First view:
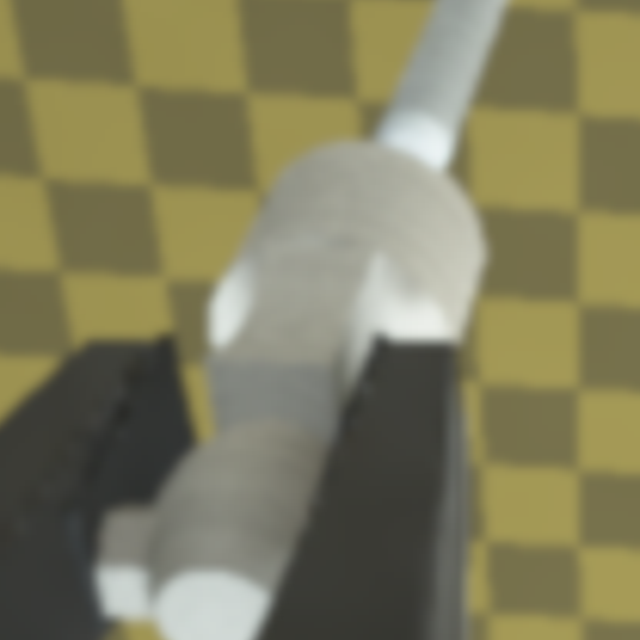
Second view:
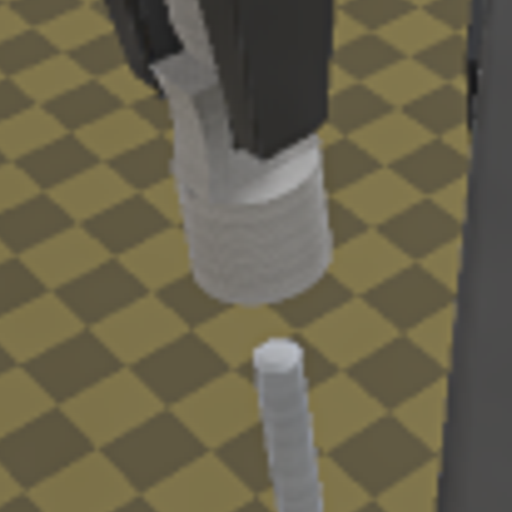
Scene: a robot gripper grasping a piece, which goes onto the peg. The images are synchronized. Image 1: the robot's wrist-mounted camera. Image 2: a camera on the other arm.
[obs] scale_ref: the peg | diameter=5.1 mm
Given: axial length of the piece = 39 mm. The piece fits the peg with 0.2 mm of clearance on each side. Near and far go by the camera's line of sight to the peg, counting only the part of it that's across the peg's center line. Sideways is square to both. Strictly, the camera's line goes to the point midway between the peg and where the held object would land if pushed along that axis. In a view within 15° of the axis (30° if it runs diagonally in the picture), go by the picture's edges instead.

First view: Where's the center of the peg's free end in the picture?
(410, 150)

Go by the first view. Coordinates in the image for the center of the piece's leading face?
(374, 238)

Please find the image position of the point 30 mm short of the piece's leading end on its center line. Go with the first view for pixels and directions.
(263, 510)

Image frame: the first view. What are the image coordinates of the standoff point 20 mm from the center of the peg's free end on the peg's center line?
(353, 291)

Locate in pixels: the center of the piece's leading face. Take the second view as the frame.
(262, 259)

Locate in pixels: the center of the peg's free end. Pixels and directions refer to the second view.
(275, 351)

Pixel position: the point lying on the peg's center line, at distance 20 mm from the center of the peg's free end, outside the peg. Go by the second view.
(253, 206)

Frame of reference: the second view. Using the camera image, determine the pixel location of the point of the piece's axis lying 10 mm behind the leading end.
(250, 183)

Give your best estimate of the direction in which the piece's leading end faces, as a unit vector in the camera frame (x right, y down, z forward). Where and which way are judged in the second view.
[0.02, 0.83, 0.56]

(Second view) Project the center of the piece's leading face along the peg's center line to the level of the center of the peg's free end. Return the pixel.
(276, 351)

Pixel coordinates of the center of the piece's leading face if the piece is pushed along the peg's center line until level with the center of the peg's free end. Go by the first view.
(409, 151)

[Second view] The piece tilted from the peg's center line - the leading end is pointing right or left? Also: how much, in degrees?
0°

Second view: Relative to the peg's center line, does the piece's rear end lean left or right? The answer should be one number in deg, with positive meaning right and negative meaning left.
0

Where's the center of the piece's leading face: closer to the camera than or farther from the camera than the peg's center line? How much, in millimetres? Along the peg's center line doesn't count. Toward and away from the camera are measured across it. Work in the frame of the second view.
0.0 mm
